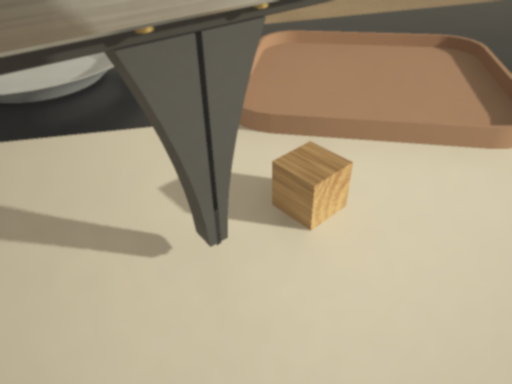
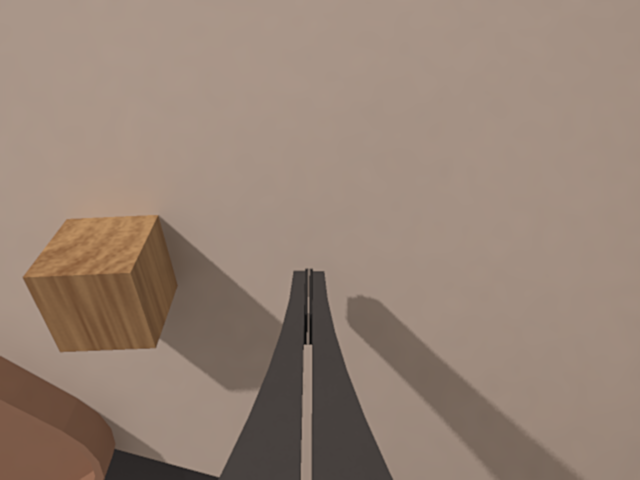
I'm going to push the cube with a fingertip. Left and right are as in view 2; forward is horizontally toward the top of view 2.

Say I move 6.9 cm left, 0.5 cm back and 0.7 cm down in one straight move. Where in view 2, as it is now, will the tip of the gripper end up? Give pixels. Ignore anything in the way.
(77, 282)

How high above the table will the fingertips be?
0.3 cm

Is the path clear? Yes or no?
No

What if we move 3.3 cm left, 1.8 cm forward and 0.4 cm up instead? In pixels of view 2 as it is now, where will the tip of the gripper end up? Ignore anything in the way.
(175, 240)

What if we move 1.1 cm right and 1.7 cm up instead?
(351, 325)

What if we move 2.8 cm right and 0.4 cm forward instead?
(411, 271)
